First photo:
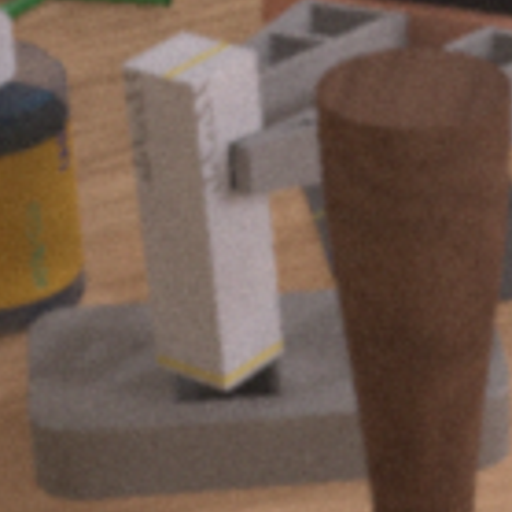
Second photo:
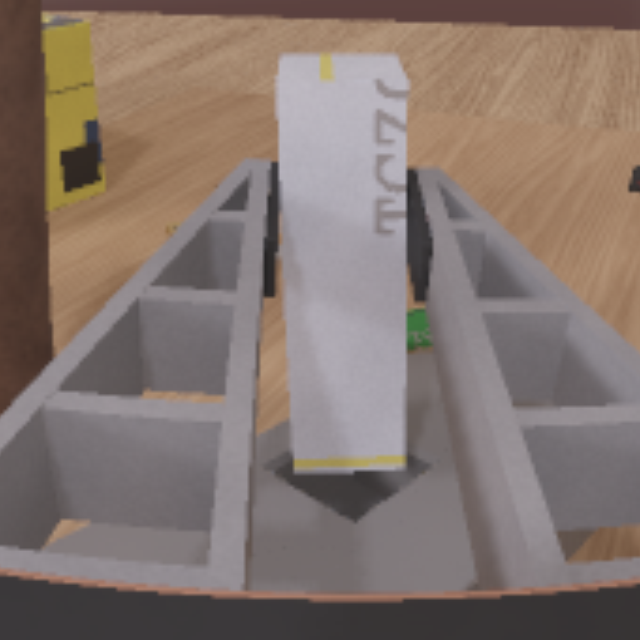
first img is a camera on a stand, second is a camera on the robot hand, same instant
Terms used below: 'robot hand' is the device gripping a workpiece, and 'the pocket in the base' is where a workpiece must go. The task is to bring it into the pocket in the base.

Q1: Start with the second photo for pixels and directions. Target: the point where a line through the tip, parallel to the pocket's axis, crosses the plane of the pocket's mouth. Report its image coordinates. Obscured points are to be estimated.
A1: (348, 459)
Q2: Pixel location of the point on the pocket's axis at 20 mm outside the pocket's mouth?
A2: (346, 374)
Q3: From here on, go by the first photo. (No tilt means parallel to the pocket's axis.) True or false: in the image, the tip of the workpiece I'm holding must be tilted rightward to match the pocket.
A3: False
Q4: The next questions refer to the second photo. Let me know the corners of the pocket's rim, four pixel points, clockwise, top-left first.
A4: (270, 466), (350, 419), (432, 460), (353, 515)
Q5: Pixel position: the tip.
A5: (346, 440)
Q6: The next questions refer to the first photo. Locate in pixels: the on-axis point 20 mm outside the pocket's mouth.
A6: (219, 290)
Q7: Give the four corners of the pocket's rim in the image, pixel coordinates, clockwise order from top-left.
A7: (174, 353), (269, 346), (275, 393), (178, 400)
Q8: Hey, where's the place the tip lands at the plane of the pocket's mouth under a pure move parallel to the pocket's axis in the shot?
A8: (221, 377)
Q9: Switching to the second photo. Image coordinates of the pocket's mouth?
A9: (351, 464)
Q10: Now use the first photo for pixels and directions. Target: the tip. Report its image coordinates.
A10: (220, 359)
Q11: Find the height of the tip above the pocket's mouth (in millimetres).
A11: 4.3 mm
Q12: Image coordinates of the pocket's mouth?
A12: (224, 373)
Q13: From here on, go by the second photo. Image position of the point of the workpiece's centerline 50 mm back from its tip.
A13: (341, 184)
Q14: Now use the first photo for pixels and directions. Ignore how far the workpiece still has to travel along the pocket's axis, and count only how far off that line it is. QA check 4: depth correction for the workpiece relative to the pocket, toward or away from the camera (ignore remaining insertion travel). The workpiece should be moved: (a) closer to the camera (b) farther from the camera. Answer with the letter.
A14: b
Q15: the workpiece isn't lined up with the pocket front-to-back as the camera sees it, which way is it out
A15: forward, toward the camera
